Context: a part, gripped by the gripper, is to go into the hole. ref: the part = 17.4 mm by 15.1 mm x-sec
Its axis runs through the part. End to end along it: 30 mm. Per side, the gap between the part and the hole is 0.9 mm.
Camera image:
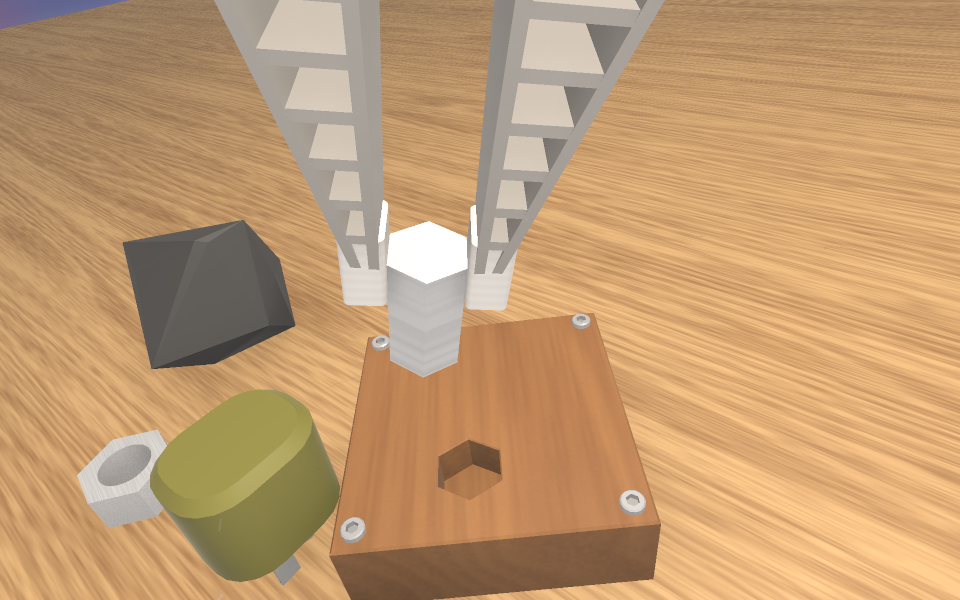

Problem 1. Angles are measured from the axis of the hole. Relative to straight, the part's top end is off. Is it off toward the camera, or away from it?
toward
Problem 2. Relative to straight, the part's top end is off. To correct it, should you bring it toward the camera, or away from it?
away
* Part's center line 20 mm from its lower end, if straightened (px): (408, 275)
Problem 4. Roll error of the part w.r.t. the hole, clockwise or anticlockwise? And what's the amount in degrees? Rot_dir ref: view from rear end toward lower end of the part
0°
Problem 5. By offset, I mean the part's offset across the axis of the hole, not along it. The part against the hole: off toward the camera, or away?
away
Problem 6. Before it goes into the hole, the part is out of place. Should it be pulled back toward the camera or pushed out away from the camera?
Pulled back
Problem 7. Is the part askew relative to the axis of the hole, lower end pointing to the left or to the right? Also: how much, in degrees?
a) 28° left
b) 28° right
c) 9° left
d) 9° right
c
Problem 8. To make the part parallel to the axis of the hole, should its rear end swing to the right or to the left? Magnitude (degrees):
9° left
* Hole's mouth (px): (468, 467)
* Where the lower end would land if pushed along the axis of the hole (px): (449, 460)
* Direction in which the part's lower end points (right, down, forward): [-0.09, 0.67, 0.74]
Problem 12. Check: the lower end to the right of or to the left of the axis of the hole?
Left
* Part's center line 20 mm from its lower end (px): (426, 286)
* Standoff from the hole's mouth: 4.19 cm
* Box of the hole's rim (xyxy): [437, 440, 500, 497]
